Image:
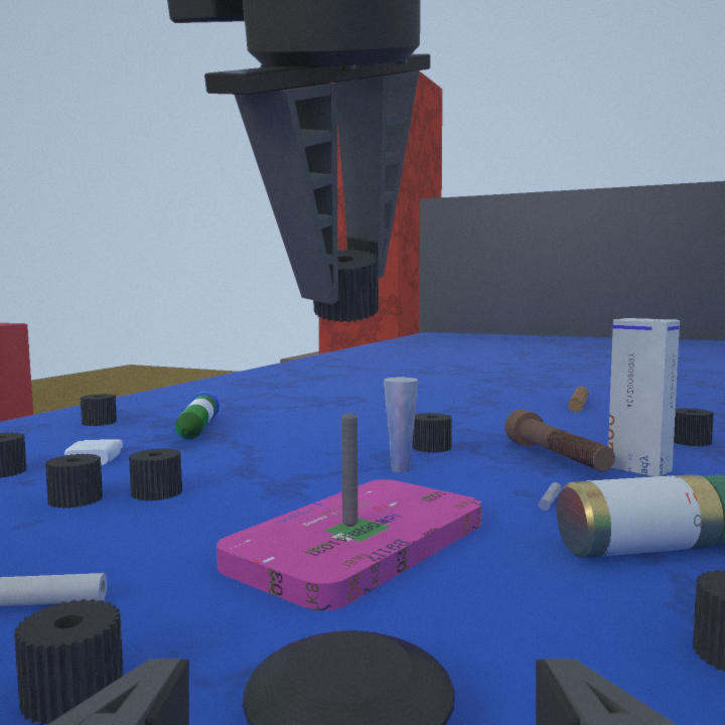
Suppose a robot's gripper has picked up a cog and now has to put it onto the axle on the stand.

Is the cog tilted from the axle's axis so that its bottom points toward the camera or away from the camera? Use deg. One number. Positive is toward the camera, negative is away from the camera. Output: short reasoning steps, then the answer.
If it were straight, the cog would be seen about 87° from end-on
It's seen about 68° from end-on
Its upper end leans 87 - 68 = 19° toward the camera, so its bottom points away from the camera
So: -19

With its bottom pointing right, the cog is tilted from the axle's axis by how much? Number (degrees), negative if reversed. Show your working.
Bottom at (346,309)
20 mm back along its center line: (344,265)
If it were straight, that would be at (346,262)
The difference has a component of 1.5 px left
At about 2.37 px/mm, that's 1.5 / 2.37 = 0.6 mm
Its upper end leans asin(0.6 / 20) = 2° that way, so its bottom points right
So: +2

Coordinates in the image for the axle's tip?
(349,414)

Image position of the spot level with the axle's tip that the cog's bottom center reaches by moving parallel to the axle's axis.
(347,414)
